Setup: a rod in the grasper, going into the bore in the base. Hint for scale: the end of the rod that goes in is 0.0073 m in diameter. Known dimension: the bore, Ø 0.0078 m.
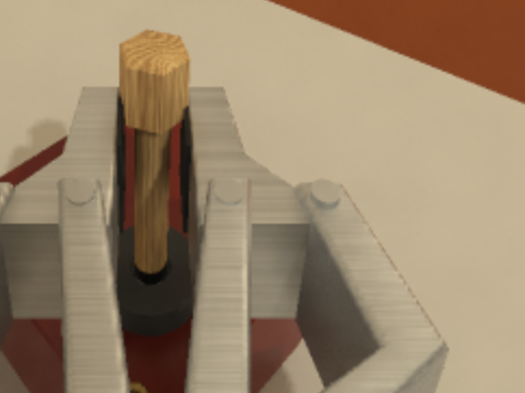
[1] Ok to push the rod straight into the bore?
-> Yes. It's lined up and straight, so slide it straight in.
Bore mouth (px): x=150, y=266
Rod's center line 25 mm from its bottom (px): x=151, y=176
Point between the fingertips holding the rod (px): x=152, y=130
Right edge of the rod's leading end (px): x=166, y=258
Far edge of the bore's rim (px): x=150, y=250
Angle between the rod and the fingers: 90°
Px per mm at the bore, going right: 4.4
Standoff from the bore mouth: 2.8 mm
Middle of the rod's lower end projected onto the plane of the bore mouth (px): x=150, y=266
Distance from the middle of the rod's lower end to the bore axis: 0.1 mm
